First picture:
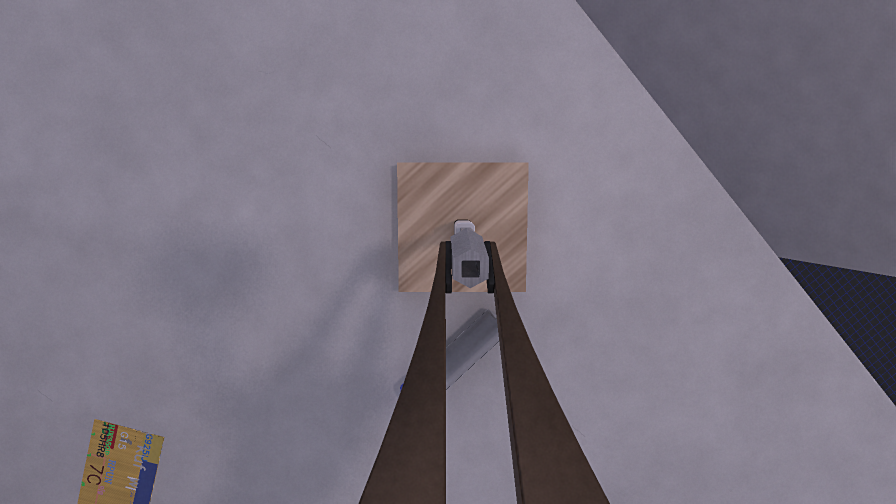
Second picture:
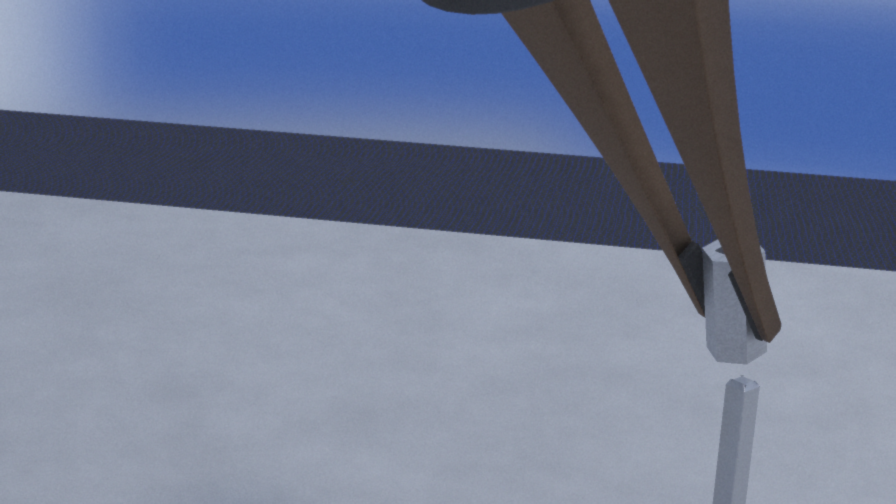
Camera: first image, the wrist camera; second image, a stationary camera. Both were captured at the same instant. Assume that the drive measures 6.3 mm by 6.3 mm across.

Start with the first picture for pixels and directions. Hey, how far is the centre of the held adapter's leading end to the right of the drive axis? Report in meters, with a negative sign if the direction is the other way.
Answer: -0.0031

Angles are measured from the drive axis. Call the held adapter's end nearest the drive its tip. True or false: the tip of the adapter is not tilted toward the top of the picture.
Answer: False

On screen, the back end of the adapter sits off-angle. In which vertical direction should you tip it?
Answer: Up

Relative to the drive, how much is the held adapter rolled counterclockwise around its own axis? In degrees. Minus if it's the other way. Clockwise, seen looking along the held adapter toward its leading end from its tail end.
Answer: 0

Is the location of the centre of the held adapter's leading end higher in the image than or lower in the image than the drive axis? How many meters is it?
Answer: 0.0000 m
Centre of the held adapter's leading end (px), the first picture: [466, 244]
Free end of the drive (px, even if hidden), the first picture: [472, 243]
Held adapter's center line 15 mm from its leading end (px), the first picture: [468, 256]
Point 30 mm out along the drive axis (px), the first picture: [477, 250]
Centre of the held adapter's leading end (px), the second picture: [736, 350]
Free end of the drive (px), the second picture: [743, 380]
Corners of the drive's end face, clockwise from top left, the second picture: [728, 379], [741, 374], [757, 381], [744, 385]
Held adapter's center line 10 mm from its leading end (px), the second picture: [735, 316]
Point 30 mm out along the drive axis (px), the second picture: [756, 269]
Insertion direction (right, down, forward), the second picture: [-0.04, 0.95, 0.31]
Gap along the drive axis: 0.0072 m
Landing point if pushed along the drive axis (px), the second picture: [733, 376]
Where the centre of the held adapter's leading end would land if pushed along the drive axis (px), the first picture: [465, 243]
